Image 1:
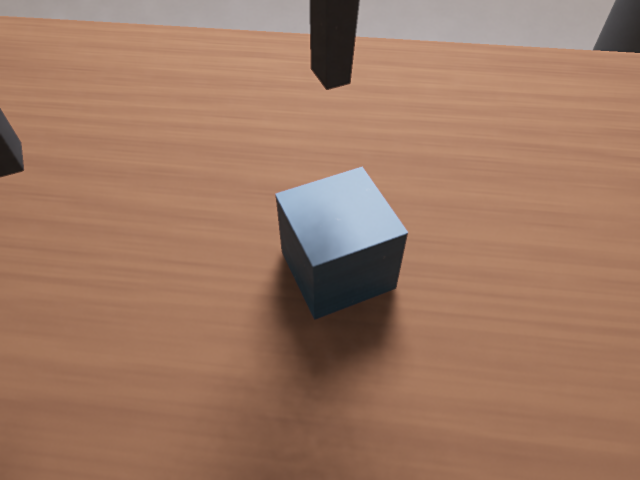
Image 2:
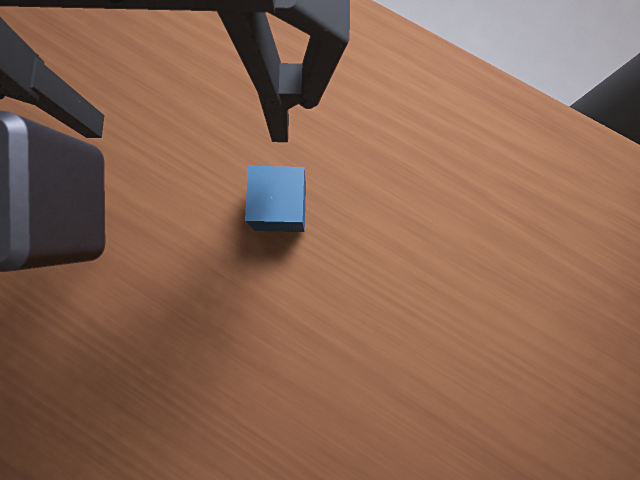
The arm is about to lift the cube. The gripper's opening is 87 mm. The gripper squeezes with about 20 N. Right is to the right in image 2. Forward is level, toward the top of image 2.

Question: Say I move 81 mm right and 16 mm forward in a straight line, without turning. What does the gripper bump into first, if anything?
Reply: Nothing
